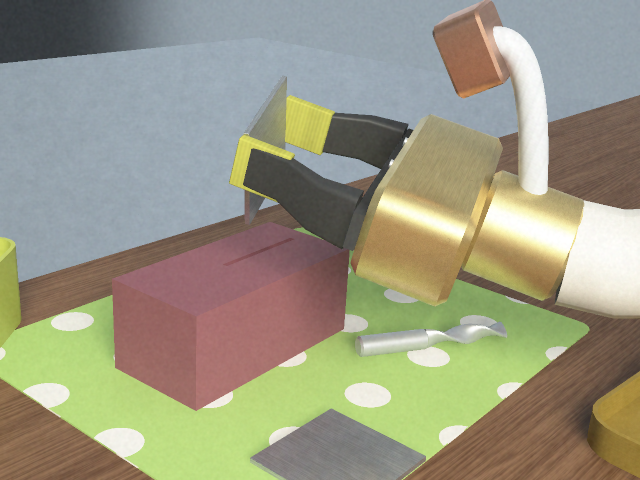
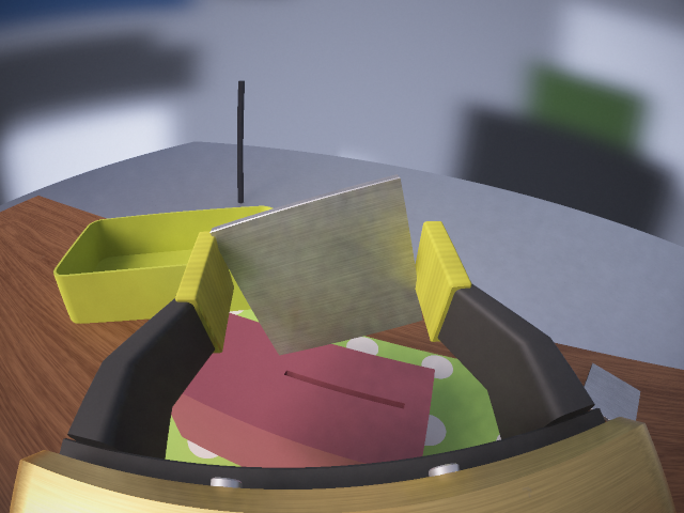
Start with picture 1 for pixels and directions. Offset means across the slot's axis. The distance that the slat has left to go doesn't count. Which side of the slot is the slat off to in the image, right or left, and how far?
Right, 2.0 mm
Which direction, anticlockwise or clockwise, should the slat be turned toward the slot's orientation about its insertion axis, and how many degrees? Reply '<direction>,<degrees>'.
clockwise,22.0
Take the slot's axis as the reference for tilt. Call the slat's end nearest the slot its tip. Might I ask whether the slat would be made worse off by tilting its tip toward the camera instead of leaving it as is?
No
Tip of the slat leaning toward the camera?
No
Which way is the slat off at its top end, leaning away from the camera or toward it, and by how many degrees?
Toward the camera, 20.5°
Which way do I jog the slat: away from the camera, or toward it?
away
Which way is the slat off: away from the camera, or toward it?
toward
